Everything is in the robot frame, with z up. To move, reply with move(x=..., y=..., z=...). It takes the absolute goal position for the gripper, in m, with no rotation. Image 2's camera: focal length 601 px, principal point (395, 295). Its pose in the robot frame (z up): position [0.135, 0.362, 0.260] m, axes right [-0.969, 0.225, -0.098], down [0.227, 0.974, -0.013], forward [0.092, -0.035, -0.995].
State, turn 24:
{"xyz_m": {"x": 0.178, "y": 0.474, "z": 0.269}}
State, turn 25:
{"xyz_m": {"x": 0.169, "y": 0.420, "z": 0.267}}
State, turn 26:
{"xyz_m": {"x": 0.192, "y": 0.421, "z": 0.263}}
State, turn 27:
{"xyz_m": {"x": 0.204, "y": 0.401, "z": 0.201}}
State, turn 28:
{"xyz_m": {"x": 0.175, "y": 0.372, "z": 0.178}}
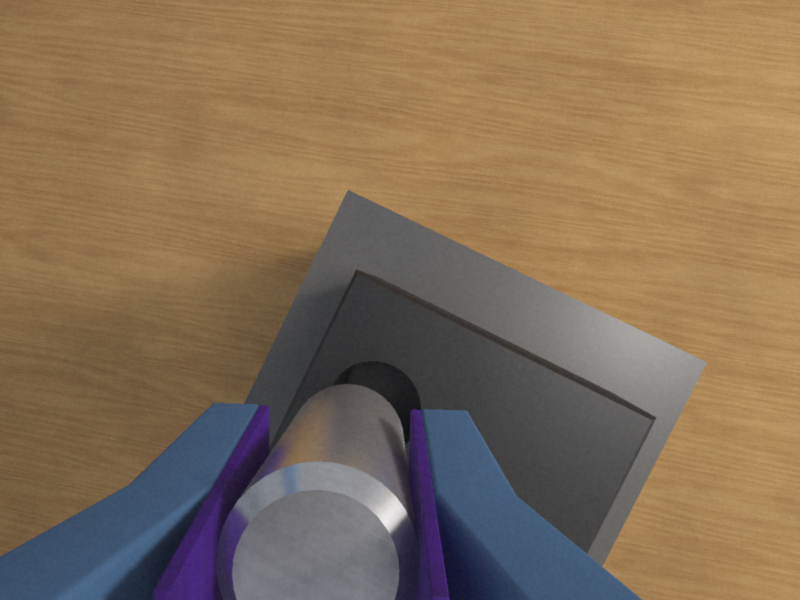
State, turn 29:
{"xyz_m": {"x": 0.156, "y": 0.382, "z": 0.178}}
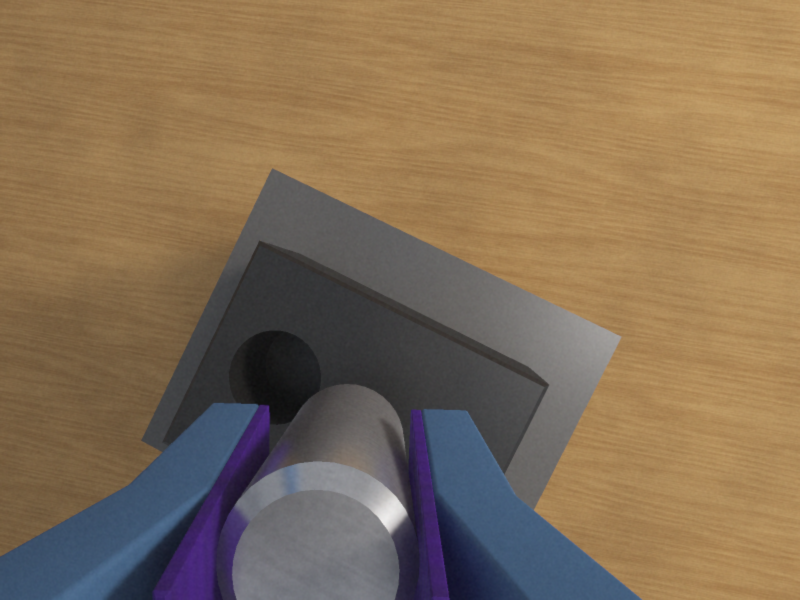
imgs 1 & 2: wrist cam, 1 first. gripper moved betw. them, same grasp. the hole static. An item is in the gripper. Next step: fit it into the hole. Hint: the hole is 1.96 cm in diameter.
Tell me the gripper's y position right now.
0.382

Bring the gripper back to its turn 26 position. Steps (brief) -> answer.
Now at {"x": 0.156, "y": 0.382, "z": 0.178}
Move by {"x": 0.036, "y": 0.039, "z": 0.085}
x: 0.156 + 0.036 = 0.192
y: 0.382 + 0.039 = 0.421
z: 0.178 + 0.085 = 0.263
Answer: move(x=0.192, y=0.421, z=0.263)
